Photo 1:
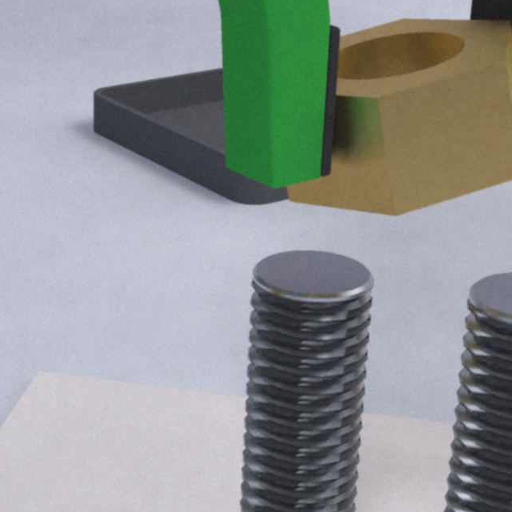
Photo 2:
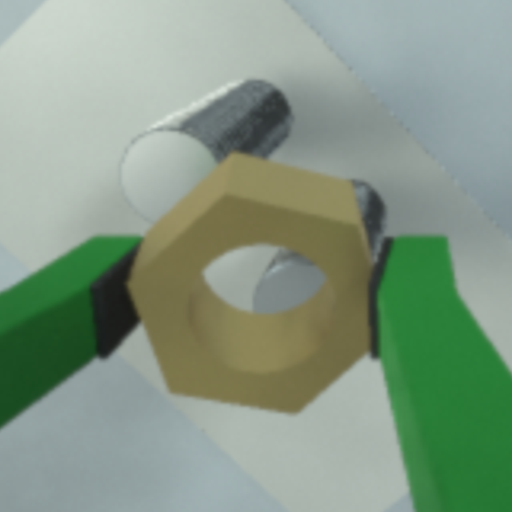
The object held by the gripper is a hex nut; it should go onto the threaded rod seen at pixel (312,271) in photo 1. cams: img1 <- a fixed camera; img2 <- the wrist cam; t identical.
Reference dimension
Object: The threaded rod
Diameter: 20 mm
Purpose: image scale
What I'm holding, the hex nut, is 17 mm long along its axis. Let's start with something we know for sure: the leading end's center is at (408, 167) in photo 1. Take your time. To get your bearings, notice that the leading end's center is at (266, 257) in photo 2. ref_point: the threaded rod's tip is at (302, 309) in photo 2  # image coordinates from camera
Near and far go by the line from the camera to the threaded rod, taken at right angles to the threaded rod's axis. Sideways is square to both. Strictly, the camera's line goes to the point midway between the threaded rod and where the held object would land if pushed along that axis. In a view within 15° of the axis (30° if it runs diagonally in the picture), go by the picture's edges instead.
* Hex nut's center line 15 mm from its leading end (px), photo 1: (393, 68)
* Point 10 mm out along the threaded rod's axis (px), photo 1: (316, 212)
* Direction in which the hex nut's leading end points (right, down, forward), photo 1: [0.21, 0.90, 0.37]
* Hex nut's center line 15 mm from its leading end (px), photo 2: (263, 303)
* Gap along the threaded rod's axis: 22.9 mm
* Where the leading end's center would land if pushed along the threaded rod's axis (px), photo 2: (295, 215)
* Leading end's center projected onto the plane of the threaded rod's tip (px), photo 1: (395, 311)

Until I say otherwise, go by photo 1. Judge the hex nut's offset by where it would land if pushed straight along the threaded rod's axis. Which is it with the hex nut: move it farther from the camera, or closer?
Move it farther from the camera, 13.2 mm.

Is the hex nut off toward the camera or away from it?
toward

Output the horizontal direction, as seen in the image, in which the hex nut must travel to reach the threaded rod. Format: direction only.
left

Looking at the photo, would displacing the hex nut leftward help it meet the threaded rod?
Yes

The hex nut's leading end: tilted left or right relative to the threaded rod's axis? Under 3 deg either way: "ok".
Right

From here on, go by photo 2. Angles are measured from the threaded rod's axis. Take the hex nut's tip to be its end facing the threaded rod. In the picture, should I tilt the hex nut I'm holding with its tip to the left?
No
